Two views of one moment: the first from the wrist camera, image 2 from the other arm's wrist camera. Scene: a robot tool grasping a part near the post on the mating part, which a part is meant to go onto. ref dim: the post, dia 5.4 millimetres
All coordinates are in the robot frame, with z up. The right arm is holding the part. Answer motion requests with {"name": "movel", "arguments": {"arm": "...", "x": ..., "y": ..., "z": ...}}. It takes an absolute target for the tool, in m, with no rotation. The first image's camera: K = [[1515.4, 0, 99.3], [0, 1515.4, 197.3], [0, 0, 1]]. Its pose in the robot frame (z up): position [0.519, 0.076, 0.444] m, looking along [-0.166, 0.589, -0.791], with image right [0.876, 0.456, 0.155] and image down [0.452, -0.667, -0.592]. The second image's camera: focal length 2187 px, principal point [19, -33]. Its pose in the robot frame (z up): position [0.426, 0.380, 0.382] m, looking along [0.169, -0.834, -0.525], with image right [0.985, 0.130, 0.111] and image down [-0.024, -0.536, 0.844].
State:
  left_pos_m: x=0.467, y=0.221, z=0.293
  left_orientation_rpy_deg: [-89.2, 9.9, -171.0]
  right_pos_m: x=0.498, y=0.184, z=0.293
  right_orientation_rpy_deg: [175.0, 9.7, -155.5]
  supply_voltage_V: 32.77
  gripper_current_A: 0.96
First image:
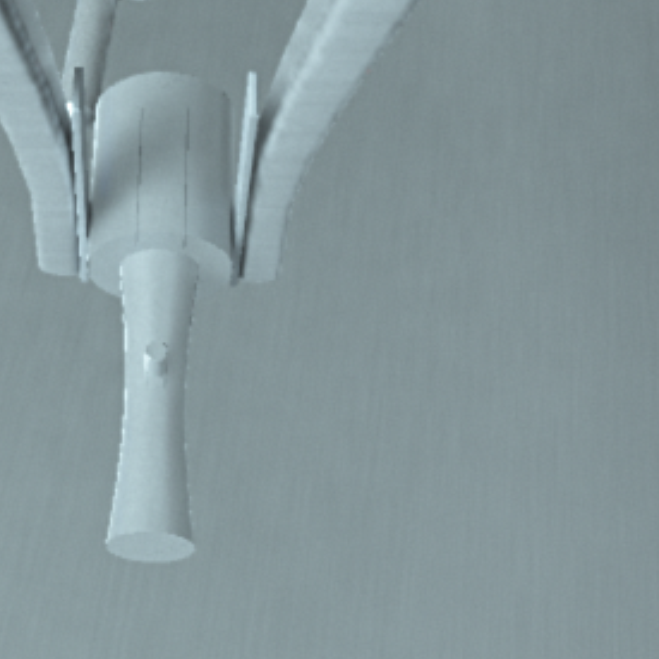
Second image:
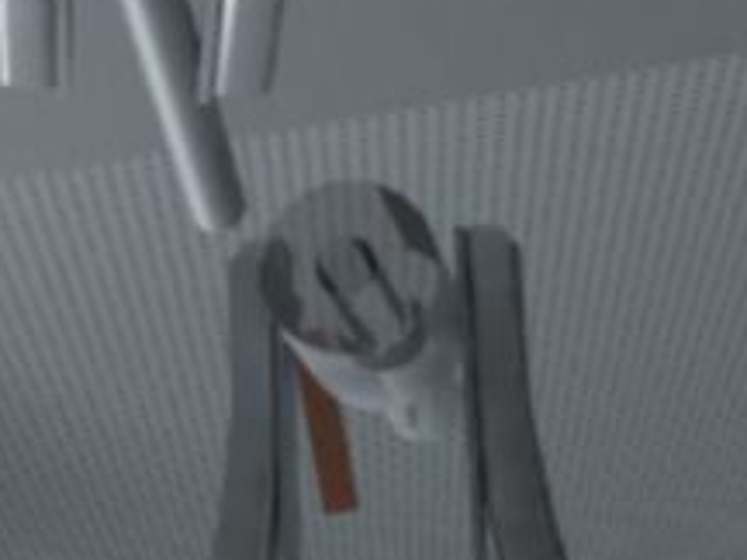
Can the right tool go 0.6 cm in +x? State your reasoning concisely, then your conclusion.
Now at x=0.498, y=0.184, z=0.293
Move by x=0.006, y=0.000, z=0.000
x: 0.498 + 0.006 = 0.504
y: 0.184 + 0.000 = 0.184
z: 0.293 + 0.000 = 0.293
Answer: {"name": "movel", "arguments": {"arm": "right", "x": 0.504, "y": 0.184, "z": 0.293}}

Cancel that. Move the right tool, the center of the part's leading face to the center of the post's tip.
{"name": "movel", "arguments": {"arm": "right", "x": 0.488, "y": 0.182, "z": 0.286}}
